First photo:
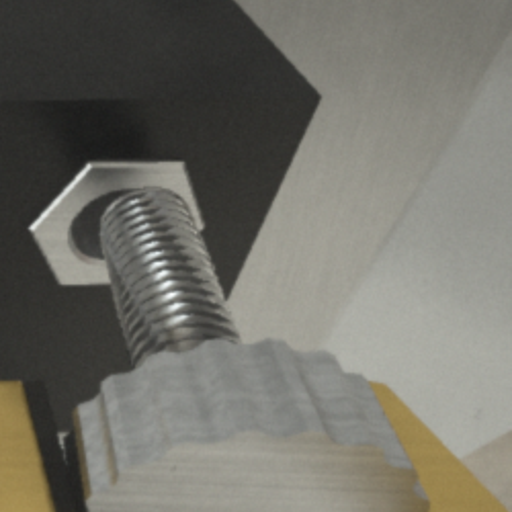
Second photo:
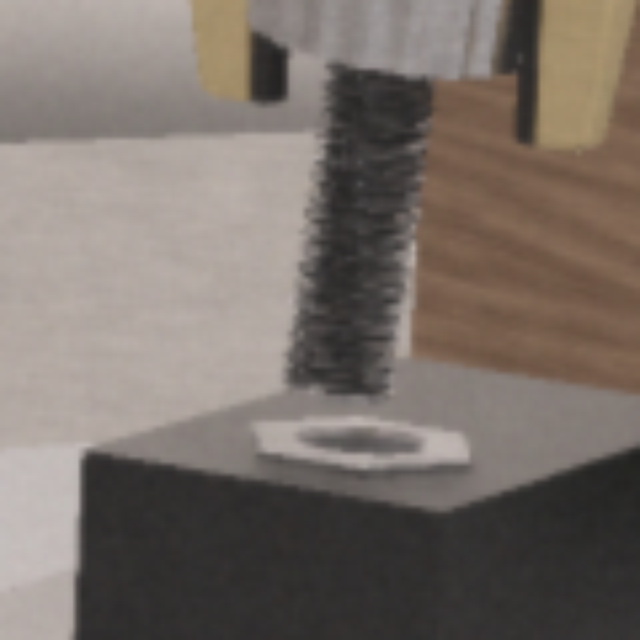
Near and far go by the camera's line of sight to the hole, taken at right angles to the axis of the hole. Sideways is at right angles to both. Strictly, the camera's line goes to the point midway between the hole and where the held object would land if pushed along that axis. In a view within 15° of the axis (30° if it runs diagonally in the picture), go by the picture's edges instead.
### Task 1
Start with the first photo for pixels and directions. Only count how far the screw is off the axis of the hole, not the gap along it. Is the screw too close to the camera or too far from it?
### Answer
Too close
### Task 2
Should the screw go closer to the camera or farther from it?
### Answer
Farther
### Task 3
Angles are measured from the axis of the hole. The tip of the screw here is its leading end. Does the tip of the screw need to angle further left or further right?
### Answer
Further left
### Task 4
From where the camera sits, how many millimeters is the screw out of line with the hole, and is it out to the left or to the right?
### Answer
3.5 mm, to the right
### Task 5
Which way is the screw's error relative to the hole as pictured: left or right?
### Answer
Right
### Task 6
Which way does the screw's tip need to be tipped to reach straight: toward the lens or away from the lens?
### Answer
Toward the lens, by 5°.
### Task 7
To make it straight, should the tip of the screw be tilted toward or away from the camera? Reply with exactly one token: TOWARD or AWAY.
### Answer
TOWARD
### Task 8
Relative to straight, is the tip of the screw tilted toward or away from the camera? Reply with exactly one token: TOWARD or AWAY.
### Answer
AWAY
